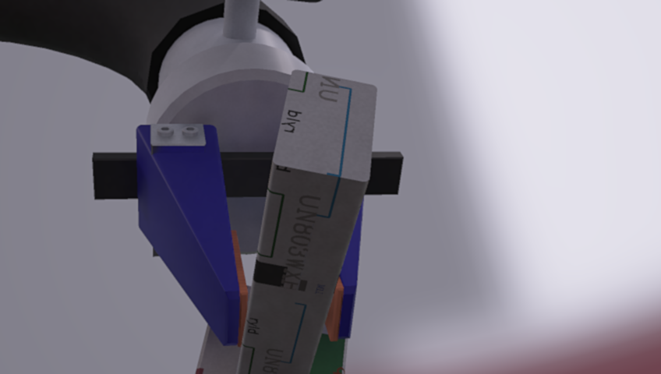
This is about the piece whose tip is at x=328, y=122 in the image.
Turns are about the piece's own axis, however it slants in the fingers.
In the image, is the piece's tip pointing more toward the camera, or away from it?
Toward
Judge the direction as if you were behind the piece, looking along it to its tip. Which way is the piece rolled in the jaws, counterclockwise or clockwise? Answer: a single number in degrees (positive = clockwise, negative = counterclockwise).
-15.1
